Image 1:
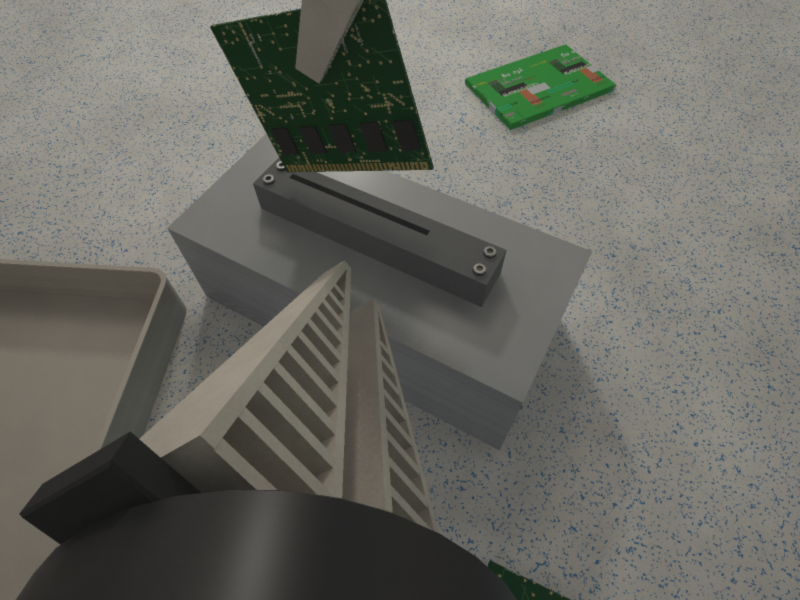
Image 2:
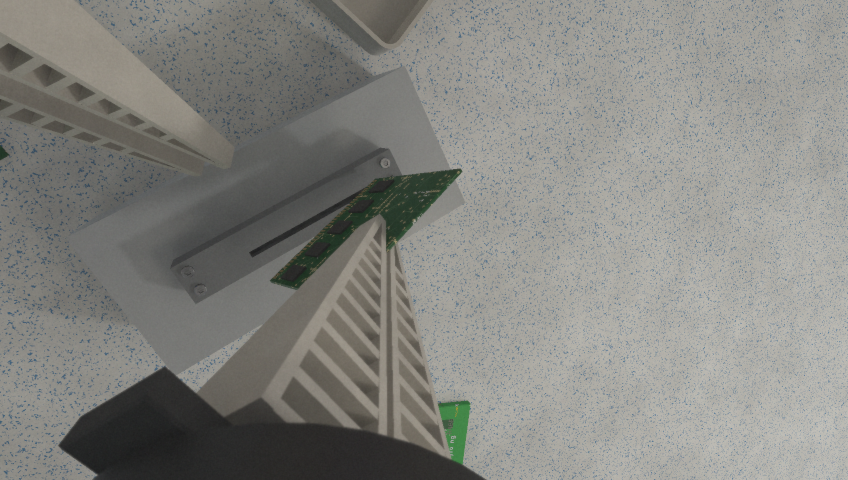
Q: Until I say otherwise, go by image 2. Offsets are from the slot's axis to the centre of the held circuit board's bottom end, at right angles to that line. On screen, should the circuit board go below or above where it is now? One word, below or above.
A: above

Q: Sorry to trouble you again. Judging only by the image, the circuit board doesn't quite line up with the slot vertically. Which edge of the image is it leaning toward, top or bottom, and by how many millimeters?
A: Bottom, 1.8 mm

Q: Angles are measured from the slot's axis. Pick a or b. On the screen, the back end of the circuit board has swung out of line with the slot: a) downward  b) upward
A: b

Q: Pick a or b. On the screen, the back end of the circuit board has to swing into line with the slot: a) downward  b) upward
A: a

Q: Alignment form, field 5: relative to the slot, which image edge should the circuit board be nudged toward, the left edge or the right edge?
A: Left edge

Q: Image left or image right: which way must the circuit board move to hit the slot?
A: Image left

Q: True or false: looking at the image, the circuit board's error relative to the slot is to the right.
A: True

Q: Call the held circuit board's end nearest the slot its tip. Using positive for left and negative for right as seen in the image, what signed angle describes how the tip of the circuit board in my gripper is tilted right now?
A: 15.8°

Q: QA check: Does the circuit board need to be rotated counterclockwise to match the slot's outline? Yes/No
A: No
